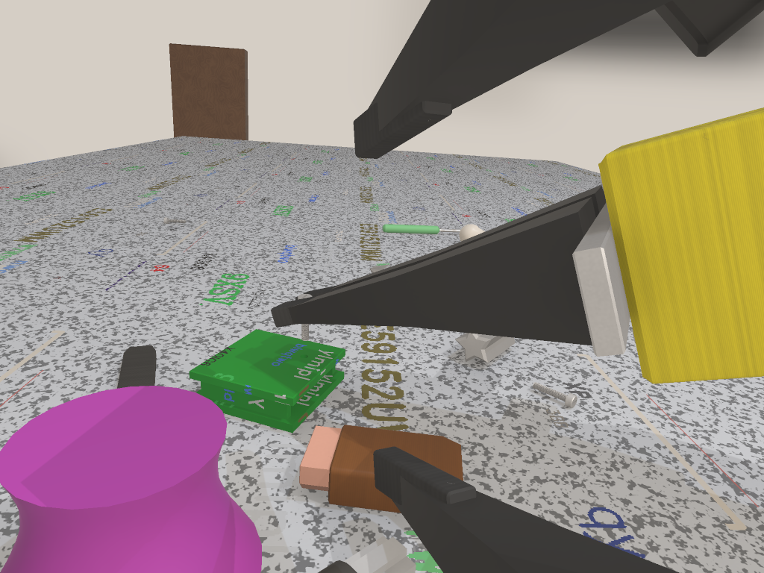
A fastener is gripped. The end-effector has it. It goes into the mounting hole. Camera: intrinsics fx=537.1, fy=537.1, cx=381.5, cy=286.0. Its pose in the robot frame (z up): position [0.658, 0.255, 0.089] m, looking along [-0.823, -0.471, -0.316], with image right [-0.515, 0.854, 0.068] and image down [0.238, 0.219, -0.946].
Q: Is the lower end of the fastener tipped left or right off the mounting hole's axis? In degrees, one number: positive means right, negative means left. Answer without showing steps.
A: 1

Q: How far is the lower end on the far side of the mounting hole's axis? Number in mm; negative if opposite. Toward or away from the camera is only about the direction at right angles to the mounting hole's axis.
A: -3.0

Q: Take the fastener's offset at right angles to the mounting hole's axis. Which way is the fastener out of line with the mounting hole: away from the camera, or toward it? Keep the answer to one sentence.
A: It is out of line toward the camera.

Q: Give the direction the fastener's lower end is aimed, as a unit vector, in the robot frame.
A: [-0.04, 0.00, -1.00]

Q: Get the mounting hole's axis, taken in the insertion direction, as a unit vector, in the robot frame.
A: [0.00, 0.00, -1.00]

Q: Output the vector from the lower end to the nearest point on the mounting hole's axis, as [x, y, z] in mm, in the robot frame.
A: [-2.2, -2.1, 0.0]

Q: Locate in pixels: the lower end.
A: (305, 339)

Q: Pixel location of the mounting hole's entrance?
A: (304, 356)

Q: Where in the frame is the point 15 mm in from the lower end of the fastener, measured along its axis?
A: (305, 305)

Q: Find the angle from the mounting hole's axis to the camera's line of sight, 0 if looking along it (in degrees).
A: 64 degrees

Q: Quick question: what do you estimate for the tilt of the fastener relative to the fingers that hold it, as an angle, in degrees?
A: 69 degrees

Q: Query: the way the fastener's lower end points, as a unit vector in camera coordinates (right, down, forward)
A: [-0.05, 0.93, 0.35]

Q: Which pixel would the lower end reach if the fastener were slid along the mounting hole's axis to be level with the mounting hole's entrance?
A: (304, 359)

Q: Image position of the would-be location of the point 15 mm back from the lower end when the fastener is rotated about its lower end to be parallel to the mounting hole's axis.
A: (306, 304)
